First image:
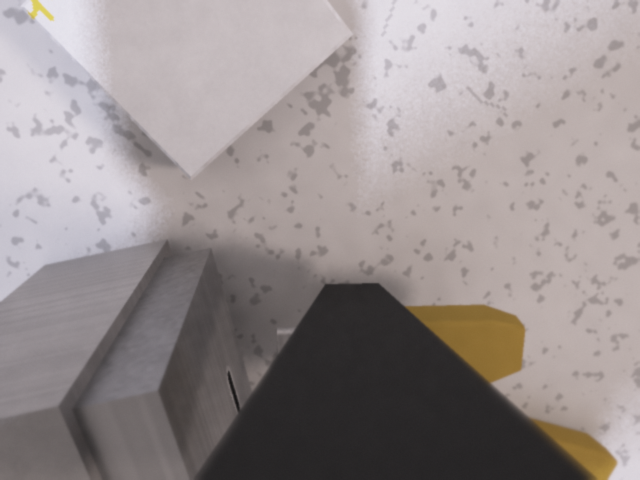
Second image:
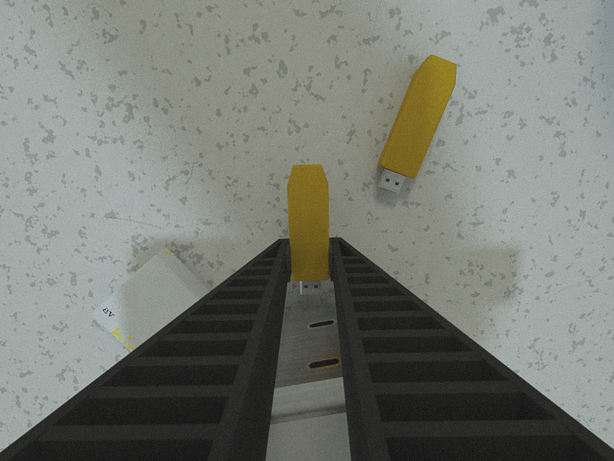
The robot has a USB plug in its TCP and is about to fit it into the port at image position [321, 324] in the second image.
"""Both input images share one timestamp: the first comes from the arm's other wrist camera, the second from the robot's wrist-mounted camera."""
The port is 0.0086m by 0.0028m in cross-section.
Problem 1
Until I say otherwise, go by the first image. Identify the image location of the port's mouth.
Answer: [233, 392]
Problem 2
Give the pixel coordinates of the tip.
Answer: [277, 347]
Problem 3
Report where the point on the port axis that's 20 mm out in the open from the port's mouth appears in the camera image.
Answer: [344, 367]
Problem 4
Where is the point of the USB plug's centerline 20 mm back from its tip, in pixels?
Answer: [381, 345]
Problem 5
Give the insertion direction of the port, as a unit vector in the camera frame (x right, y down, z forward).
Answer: [-0.98, 0.21, -0.04]
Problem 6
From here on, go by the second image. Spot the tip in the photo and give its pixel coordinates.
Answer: [311, 293]
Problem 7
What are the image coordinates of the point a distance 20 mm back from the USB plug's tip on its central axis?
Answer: [309, 241]
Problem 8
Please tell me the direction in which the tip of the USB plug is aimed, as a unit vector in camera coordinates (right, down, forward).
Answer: [0.03, 0.95, 0.32]
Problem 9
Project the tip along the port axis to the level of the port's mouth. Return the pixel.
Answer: [315, 313]
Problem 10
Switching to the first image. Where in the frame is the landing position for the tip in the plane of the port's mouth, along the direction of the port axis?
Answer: [234, 357]
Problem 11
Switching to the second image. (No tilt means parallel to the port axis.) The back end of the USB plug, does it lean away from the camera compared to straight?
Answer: No
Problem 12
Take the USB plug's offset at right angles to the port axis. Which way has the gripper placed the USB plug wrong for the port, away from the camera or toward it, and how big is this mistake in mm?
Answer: Away from the camera, 8.6 mm.
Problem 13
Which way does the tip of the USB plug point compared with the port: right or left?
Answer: Left
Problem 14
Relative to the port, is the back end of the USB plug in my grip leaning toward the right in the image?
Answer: Yes
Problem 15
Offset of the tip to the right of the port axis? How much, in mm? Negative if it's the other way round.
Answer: -1.4
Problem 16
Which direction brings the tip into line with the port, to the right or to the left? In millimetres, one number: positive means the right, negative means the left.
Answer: 1.4
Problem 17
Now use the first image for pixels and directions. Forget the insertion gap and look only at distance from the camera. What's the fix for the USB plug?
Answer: Move it toward the camera.
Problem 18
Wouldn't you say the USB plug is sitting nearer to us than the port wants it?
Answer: No
